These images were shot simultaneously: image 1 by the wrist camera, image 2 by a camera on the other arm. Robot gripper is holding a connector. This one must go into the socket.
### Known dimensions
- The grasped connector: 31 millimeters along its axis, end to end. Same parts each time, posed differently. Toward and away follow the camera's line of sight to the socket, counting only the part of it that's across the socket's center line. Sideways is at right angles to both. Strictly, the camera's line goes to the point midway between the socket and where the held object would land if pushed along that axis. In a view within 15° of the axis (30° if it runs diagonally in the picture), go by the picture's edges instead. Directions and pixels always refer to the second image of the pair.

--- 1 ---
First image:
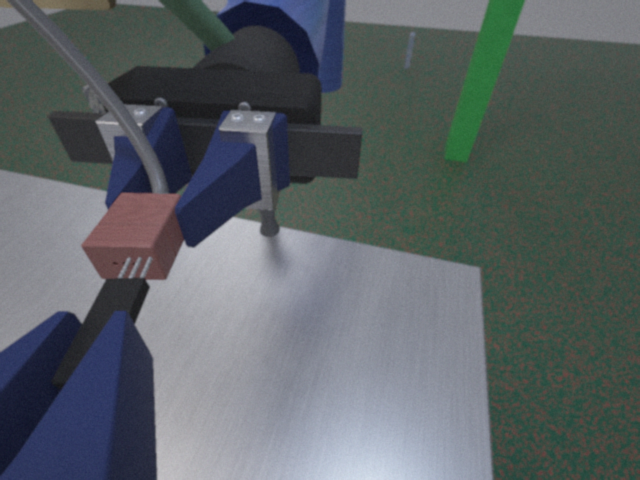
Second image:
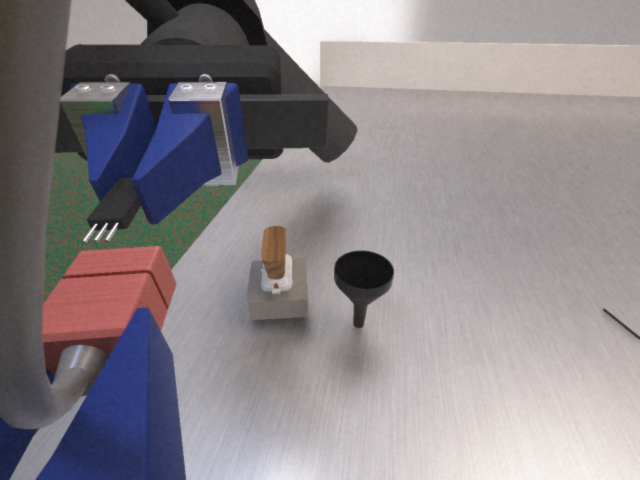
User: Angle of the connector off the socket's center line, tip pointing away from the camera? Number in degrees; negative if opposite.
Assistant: -3
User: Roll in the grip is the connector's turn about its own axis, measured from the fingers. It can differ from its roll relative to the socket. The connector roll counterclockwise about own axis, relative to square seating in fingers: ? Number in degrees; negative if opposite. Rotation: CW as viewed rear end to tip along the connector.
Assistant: 0

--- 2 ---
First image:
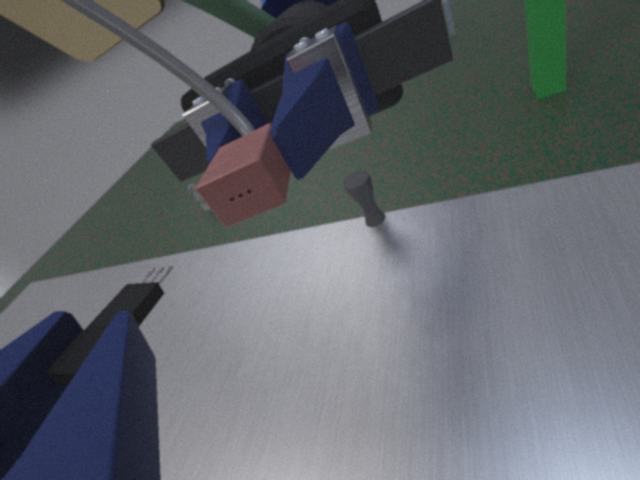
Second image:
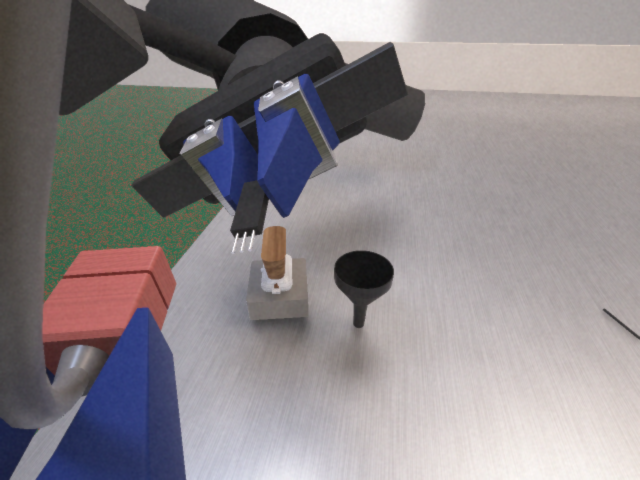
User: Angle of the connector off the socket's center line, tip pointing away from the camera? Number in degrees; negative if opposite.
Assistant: +9
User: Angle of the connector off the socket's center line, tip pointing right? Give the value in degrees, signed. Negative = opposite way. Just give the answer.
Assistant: -3
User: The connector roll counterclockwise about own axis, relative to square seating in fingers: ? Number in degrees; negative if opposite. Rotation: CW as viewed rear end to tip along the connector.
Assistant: +11

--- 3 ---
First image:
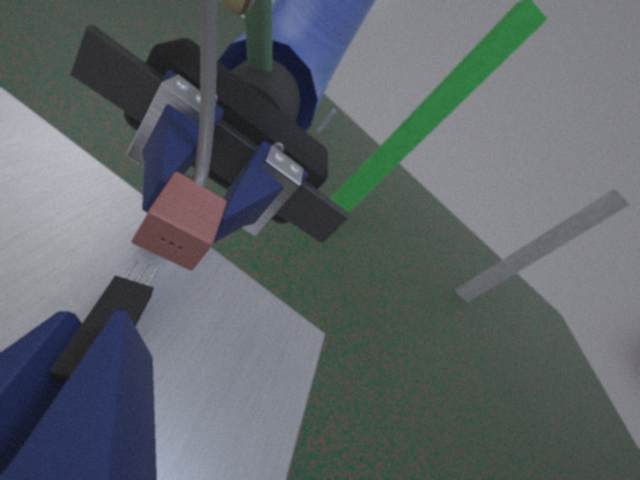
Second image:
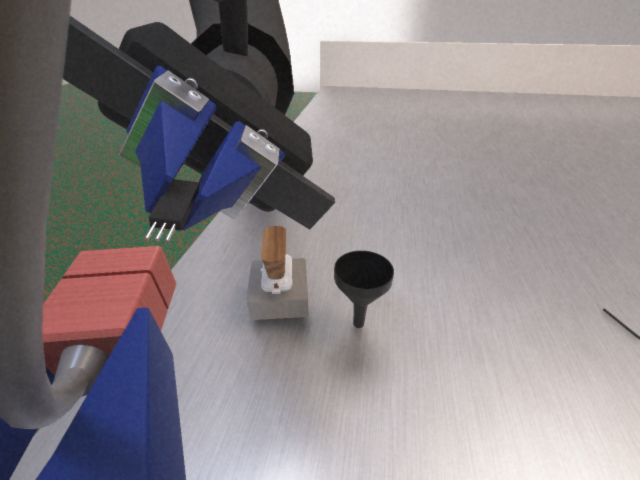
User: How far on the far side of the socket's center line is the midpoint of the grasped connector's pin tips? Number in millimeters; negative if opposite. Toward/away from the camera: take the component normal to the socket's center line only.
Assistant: -1.8
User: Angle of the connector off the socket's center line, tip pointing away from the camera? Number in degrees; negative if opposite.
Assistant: -1
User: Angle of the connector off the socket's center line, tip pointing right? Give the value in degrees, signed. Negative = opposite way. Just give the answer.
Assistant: -2
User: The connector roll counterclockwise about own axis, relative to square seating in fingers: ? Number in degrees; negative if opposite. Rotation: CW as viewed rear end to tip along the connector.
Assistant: -28

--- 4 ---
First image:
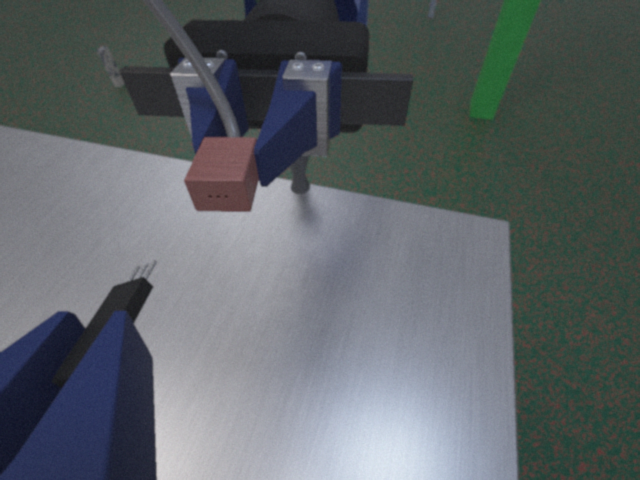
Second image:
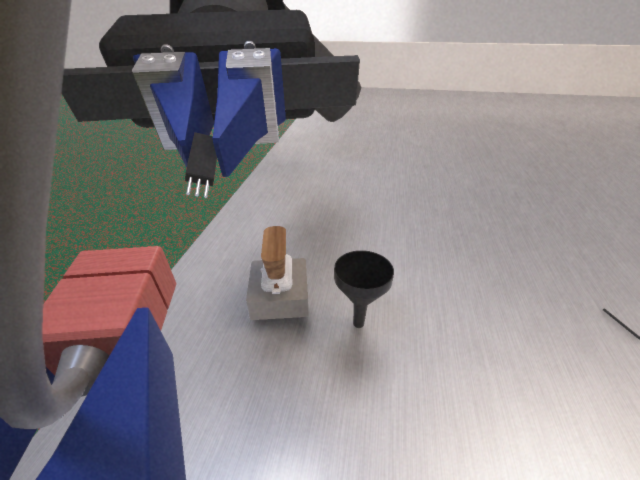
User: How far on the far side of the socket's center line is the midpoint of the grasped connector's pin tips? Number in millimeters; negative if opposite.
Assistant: -7.9
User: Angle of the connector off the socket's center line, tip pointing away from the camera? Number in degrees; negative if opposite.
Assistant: +7
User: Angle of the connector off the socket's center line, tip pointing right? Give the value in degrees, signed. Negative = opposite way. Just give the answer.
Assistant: +7
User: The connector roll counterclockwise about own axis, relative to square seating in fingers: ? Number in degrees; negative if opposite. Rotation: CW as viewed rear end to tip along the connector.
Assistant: +20

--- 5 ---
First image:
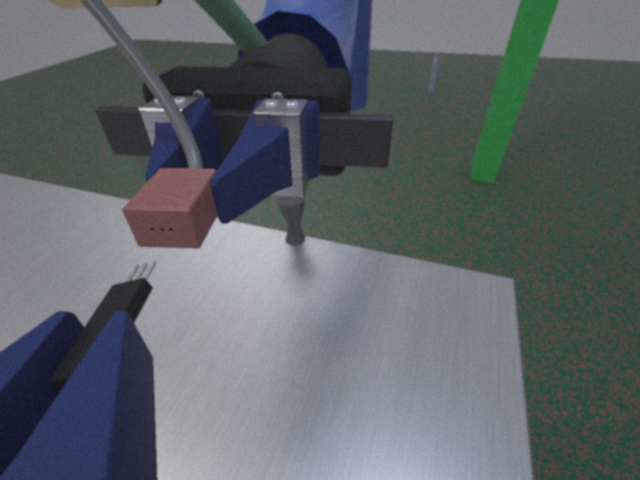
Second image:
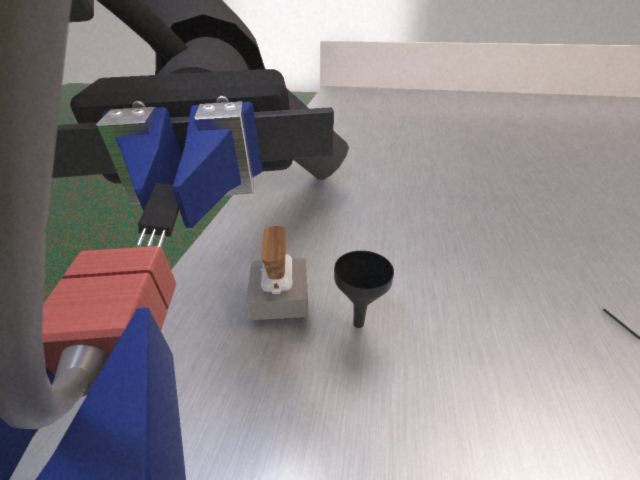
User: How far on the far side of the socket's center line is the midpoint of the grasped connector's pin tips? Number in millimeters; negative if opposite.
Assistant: +2.0
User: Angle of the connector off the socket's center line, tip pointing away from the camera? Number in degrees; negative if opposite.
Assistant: -2
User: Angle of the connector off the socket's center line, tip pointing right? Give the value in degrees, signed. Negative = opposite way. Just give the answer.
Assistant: +3
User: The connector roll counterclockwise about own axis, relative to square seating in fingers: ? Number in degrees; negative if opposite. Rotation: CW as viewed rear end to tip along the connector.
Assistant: +16
